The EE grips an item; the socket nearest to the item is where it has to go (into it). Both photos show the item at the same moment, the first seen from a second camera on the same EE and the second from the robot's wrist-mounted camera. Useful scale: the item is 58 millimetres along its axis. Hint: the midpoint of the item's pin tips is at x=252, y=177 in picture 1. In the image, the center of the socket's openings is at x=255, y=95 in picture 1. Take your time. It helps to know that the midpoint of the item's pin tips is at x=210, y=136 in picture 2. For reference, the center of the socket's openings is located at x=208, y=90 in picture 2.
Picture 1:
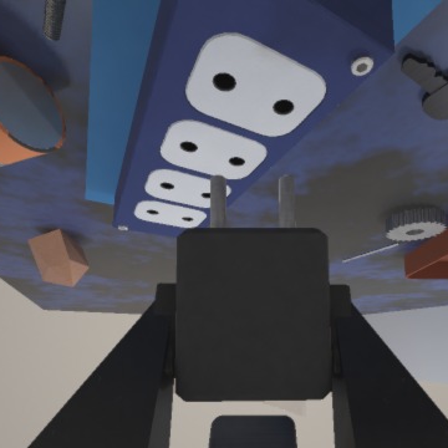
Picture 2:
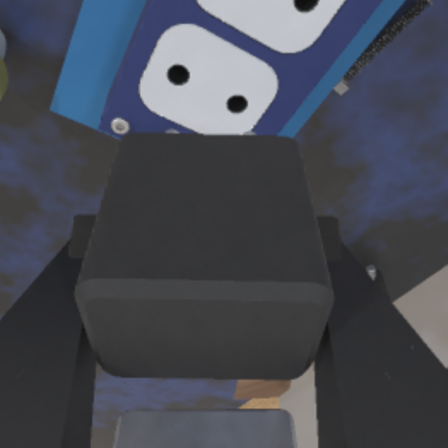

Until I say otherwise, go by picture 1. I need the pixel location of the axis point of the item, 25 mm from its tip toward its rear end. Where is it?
x=253, y=266

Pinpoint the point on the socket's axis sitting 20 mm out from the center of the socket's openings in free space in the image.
x=254, y=160

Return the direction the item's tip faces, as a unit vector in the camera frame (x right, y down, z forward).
[-0.01, -1.00, 0.08]

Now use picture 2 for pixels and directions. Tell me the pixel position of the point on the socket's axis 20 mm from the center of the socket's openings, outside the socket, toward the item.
x=208, y=131

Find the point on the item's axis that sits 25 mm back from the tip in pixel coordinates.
x=208, y=202

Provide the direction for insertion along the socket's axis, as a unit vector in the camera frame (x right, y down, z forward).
[-0.01, -0.75, 0.67]

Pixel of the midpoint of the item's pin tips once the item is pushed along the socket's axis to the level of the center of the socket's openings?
x=210, y=85

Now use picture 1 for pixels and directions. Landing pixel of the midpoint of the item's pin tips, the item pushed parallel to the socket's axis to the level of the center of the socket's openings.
x=253, y=99

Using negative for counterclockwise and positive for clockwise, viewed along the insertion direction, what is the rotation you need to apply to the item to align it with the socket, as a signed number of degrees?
+28°

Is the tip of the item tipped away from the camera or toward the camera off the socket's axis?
toward

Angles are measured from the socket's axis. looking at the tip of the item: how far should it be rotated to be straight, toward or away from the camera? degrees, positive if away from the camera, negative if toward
+3°

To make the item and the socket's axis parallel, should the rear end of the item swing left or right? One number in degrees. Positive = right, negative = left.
-1

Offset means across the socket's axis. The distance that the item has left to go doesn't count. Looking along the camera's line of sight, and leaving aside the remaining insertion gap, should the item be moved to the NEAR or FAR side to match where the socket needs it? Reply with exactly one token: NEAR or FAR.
NEAR

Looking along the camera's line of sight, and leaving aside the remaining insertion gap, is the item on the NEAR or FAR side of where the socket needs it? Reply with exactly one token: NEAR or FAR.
FAR

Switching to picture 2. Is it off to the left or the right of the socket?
right
